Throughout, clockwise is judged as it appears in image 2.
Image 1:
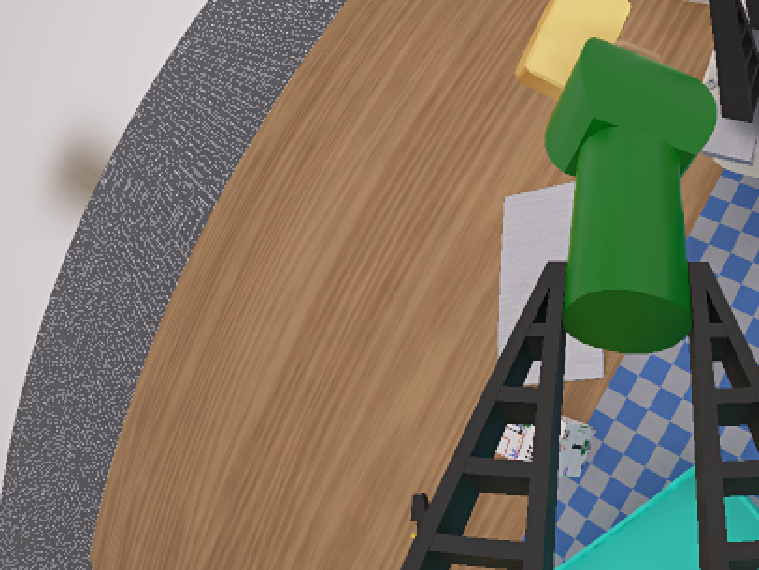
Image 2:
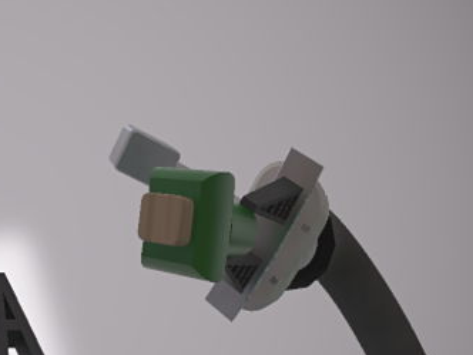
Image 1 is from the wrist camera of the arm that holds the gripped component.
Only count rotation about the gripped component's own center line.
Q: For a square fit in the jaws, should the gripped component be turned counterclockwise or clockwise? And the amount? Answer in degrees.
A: 24.7 degrees clockwise
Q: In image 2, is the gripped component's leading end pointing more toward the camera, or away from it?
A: Toward
